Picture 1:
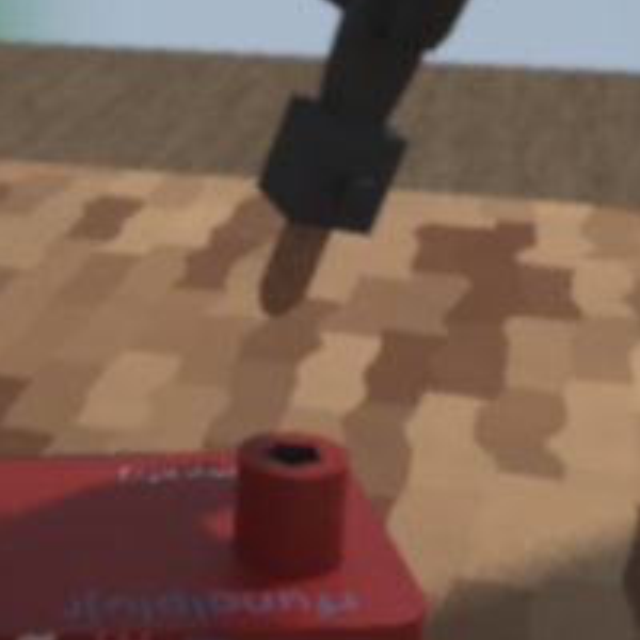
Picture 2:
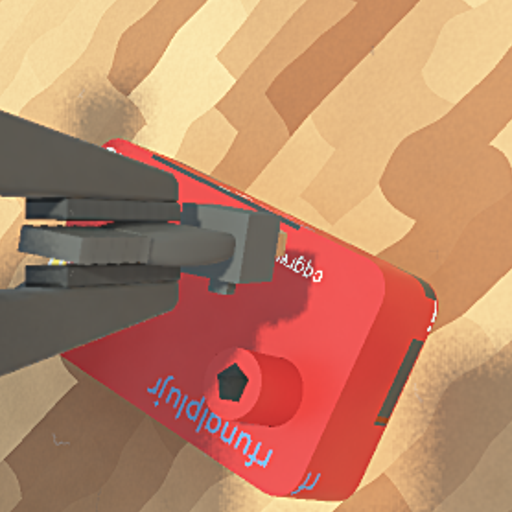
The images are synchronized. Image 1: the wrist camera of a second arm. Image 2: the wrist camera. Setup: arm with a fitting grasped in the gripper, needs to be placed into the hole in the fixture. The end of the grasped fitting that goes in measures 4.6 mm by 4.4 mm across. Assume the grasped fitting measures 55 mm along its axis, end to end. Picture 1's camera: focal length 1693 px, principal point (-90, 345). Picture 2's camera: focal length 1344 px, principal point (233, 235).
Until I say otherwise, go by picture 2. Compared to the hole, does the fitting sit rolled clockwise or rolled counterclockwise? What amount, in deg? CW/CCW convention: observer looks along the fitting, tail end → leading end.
13° counterclockwise

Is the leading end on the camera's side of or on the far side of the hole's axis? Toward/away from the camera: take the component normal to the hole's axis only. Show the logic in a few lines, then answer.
Picture 2: leading end at (279, 242), hole at (232, 383)
Picture 1: leading end at (271, 312), hole at (293, 453)
Let g be the gap along the axis, d the offset away from picture 2's camera, and s the offset downward in picture 2
s ≈ -19.5 mm
In picture 2 it looks -2.4 mm out along the axis: 0.61 g + 0.79 d + 0.07 s = -2.4
In picture 1 it looks 13.7 mm out along the axis: 0.91 g - 0.17 d - 0.37 s = 13.7
Solving: g = 6.0 mm, d = -6.0 mm
Final answer: camera's side

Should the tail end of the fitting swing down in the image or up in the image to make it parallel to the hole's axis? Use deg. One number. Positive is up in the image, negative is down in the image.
9

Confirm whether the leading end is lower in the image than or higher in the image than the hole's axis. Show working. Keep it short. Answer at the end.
Leading end at (279, 242), hole at (232, 383)
Gap along the axis ≈ 5.9 mm
Pushed straight in, it lands at (304, 250)
Its miss has a component of 146.8 px up in the image
Scale that way ≈ 7.52 px/mm
Offset = 146.8 / 7.52 = 19.5 mm
Final answer: higher

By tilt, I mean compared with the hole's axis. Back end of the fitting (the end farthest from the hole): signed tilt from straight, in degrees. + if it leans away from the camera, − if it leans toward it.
-15°

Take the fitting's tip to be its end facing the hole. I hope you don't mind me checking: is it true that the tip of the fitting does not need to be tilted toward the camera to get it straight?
No
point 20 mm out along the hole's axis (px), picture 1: (305, 235)
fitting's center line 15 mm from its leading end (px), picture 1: (327, 173)
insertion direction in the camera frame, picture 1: [0.03, 0.93, 0.36]
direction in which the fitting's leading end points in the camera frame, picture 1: [-0.26, 0.86, 0.44]
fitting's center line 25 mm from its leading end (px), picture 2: (193, 243)
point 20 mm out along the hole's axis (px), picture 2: (134, 364)
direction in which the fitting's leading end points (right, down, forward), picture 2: [0.41, 0.00, 0.91]
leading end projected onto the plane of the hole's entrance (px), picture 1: (268, 368)
